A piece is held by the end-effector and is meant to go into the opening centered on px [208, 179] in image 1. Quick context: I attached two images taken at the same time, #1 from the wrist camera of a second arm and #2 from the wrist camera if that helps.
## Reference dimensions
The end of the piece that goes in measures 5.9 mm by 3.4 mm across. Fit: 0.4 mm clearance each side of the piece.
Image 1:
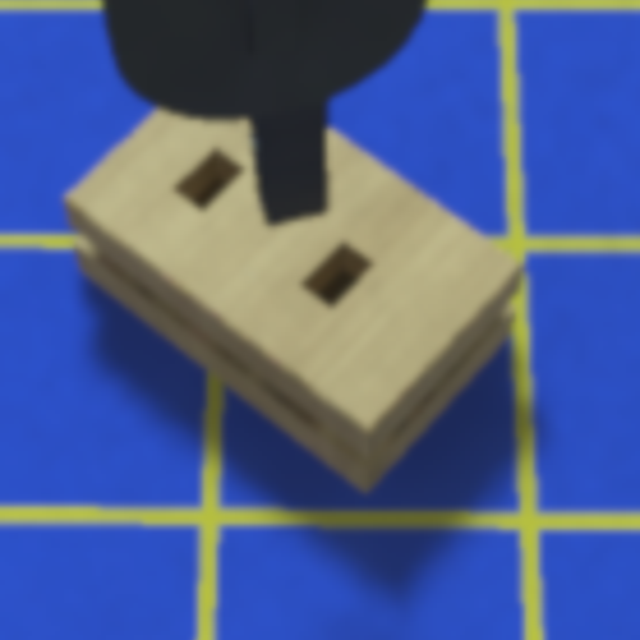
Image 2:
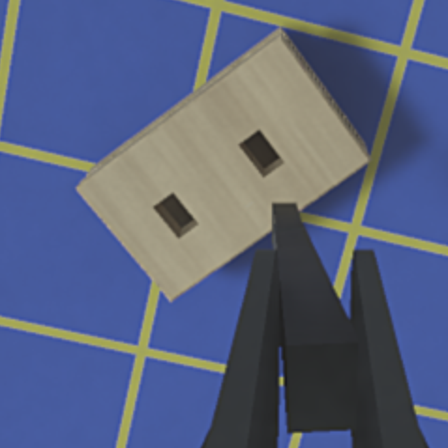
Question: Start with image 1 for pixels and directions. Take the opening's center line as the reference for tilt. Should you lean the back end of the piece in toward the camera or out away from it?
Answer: away
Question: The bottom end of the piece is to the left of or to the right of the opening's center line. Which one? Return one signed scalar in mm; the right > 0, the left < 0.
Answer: +7.9
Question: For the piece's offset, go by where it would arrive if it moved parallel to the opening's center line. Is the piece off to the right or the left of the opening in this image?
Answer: The right
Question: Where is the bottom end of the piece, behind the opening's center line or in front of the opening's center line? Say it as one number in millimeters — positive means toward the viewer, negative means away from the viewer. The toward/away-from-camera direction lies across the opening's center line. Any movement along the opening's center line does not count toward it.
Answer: +16.2
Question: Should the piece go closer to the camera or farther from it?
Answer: Farther
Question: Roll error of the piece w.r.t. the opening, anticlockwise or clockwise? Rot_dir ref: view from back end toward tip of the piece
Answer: clockwise
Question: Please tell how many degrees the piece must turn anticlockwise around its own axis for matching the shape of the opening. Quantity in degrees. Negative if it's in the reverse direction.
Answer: +36
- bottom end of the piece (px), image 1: (293, 208)
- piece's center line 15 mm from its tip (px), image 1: (286, 127)
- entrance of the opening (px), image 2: (175, 215)
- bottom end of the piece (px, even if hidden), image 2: (283, 219)
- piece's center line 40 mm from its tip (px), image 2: (312, 343)
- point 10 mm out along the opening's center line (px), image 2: (169, 233)
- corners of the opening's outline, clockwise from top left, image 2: (152, 207), (173, 191), (199, 224), (178, 239)
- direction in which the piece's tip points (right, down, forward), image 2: [-0.10, -0.36, 0.93]
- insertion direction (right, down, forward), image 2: [-0.04, -0.32, 0.95]
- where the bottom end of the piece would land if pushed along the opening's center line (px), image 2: (282, 184)
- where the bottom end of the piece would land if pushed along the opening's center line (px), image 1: (296, 313)
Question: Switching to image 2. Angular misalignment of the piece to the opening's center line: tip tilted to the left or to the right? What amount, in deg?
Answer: left, 4 deg
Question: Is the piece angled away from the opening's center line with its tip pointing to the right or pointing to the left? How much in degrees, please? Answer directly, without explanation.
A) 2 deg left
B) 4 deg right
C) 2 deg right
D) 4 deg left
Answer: D
